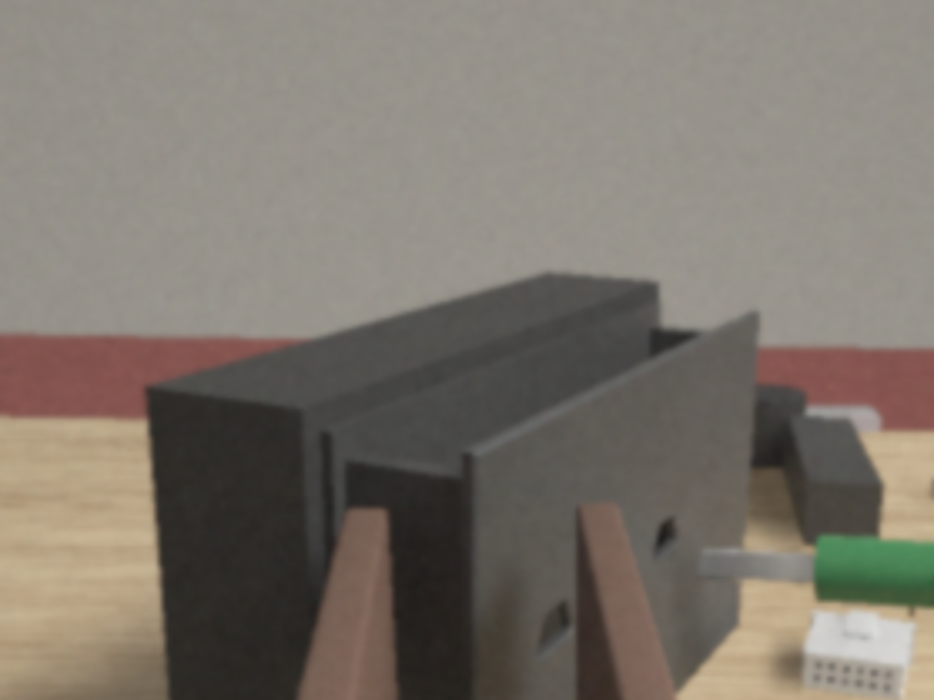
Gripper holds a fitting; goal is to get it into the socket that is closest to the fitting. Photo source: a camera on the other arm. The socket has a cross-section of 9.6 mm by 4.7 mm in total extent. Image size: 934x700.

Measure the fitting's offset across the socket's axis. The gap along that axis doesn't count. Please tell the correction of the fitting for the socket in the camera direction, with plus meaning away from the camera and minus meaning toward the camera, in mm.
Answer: -11.8 mm
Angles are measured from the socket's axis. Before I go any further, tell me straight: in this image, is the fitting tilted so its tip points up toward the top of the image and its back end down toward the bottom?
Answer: No
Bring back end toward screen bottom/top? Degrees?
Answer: Toward screen bottom, 6°
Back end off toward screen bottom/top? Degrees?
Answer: Toward screen top, 6°
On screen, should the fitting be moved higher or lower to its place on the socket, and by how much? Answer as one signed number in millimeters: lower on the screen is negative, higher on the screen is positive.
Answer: +2.7 mm
